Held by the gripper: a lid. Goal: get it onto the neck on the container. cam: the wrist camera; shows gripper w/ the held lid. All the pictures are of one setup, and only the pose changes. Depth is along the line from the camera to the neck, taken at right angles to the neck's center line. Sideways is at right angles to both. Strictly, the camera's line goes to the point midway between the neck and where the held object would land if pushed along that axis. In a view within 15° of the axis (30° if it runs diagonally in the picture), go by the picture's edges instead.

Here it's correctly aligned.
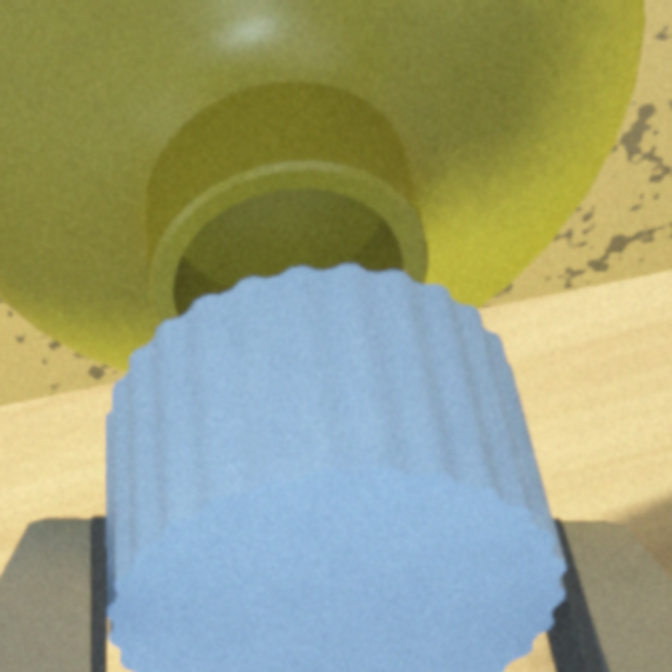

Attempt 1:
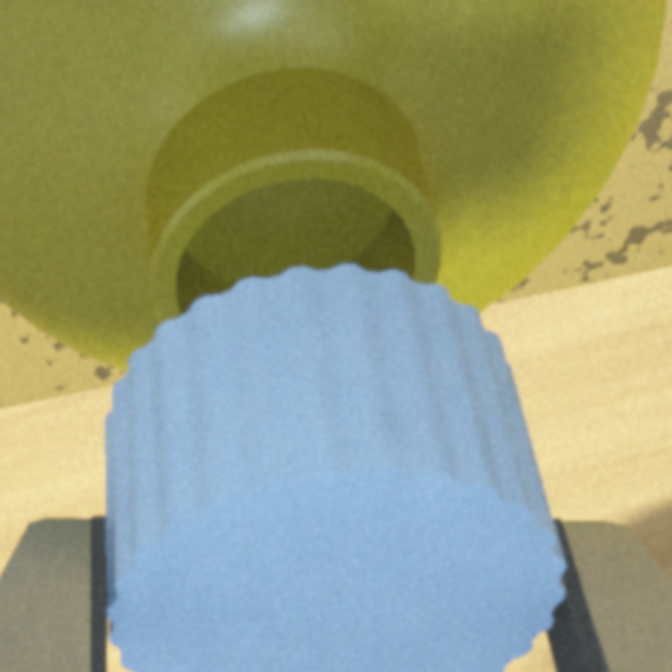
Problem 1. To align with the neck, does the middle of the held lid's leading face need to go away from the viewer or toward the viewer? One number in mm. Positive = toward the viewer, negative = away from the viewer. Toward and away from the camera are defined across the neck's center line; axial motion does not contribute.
3.0

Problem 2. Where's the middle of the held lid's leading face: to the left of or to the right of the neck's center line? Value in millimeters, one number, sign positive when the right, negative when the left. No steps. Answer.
-0.7

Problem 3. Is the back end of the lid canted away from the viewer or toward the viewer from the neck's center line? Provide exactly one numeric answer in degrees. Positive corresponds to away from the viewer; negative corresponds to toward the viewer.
0

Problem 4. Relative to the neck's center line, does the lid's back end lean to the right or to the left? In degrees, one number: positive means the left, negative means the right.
0

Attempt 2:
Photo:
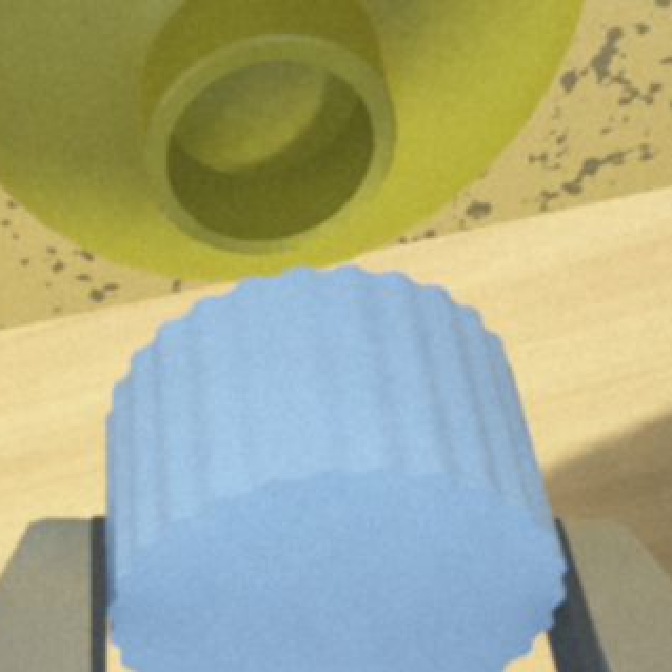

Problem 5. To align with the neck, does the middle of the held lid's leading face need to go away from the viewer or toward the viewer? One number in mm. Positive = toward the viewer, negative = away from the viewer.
-0.6

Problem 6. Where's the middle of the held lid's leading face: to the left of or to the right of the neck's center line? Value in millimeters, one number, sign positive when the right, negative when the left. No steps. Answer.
0.2

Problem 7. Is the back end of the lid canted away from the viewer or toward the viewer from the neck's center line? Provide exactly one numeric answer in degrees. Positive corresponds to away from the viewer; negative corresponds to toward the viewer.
0

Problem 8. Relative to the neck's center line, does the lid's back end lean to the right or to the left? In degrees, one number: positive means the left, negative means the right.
0

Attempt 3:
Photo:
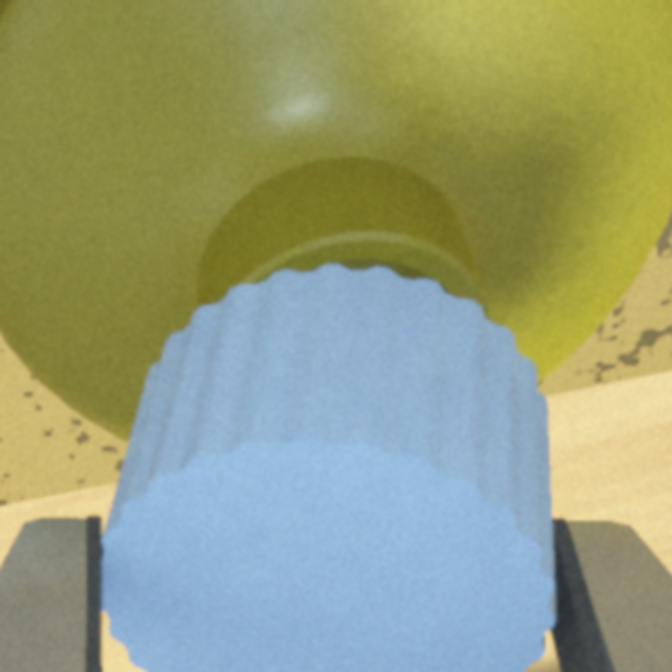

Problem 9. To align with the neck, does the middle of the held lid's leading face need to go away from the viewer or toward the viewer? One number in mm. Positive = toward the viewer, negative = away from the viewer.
-0.7

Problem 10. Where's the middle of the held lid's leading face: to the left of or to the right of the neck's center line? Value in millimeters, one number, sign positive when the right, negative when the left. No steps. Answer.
-1.9

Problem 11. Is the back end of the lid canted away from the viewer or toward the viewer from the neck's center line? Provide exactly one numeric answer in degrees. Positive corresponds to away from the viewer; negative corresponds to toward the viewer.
-4

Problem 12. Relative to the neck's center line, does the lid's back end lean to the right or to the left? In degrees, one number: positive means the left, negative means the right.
11

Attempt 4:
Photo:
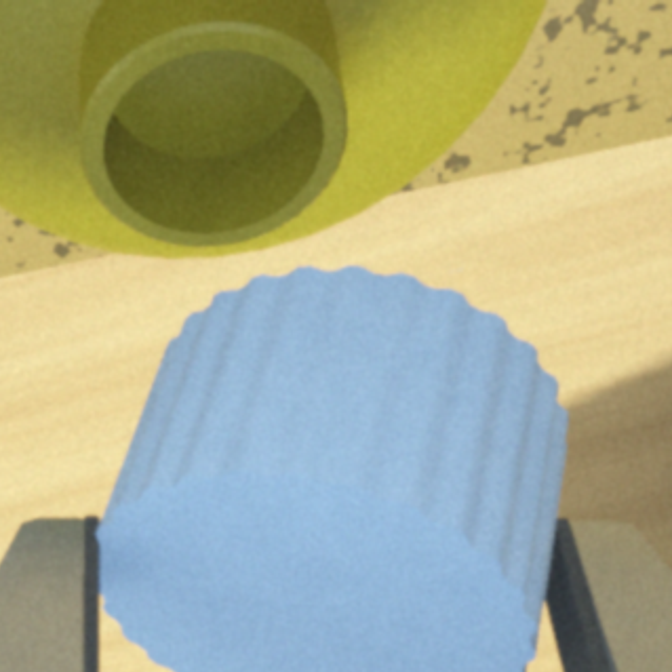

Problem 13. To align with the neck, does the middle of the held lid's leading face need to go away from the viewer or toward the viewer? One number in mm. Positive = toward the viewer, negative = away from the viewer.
3.1

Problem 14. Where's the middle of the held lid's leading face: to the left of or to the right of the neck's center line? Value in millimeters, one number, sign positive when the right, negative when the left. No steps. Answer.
9.1

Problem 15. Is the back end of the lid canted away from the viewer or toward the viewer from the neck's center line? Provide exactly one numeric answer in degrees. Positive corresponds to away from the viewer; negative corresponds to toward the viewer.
-4

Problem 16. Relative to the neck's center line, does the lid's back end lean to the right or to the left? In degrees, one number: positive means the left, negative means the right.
17

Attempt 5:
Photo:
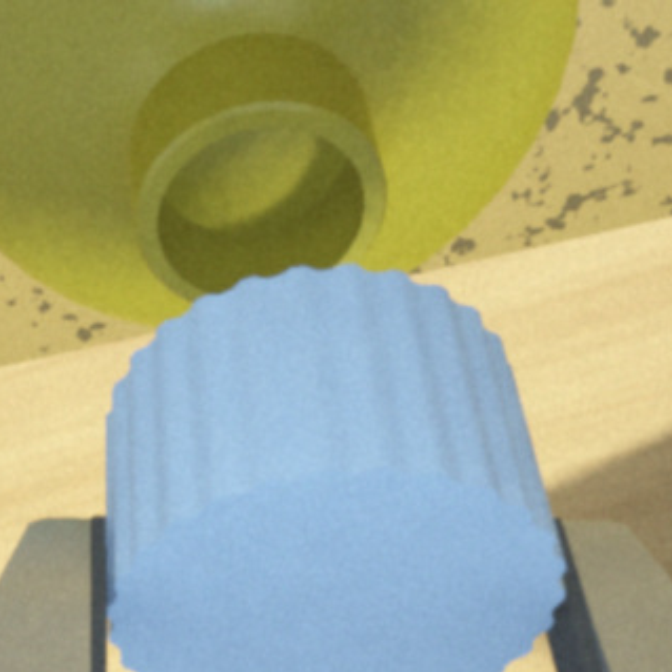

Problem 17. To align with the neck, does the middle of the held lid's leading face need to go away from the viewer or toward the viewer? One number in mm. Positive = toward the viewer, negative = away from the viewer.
-3.6

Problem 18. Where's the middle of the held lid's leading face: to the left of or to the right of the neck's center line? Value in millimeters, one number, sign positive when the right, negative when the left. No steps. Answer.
1.1

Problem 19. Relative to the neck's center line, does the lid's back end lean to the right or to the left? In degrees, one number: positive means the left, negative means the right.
1

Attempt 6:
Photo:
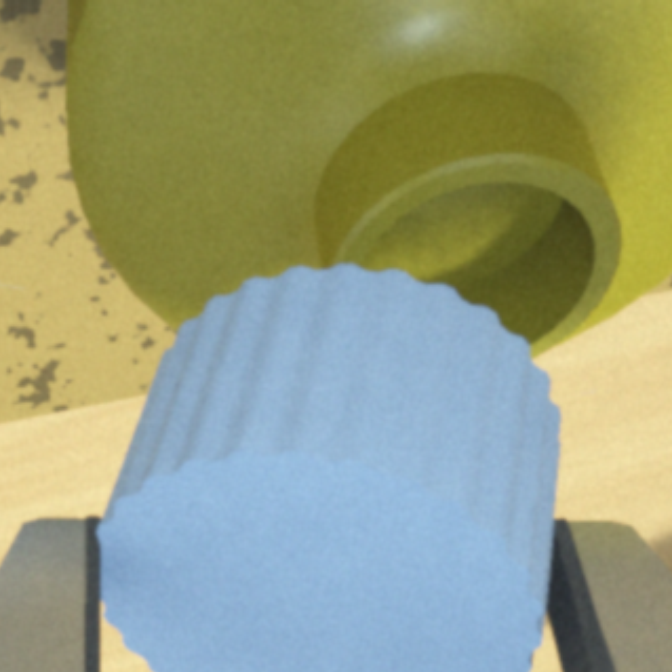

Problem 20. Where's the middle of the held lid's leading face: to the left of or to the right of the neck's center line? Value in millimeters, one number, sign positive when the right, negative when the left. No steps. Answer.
-11.7

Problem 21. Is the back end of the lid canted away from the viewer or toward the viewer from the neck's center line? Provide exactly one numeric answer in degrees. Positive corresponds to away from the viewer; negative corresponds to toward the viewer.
-7

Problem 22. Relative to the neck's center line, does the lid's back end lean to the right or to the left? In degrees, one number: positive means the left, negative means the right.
15

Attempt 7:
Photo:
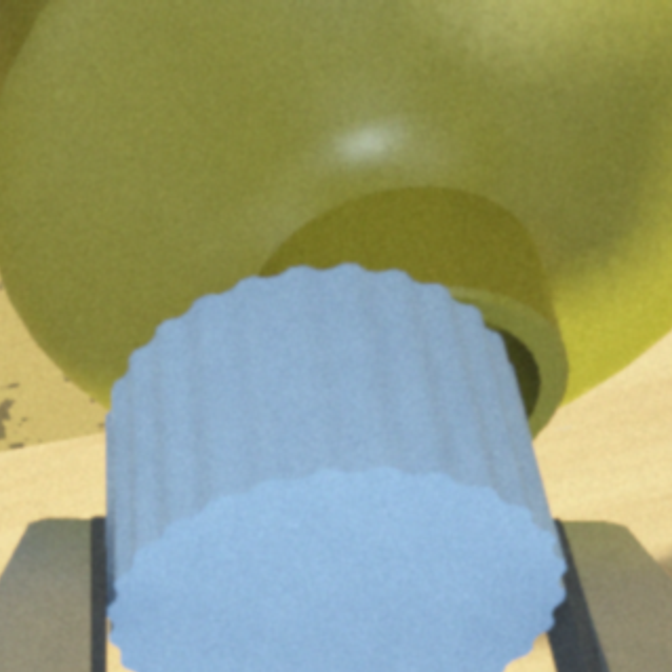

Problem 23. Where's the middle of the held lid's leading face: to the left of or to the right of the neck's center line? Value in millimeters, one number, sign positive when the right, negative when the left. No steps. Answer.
-8.0

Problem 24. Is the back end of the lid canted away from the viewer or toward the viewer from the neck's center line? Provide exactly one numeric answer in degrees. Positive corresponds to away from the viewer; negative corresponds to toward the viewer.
-2

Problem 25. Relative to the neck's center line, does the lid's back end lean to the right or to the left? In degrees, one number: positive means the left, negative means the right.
0
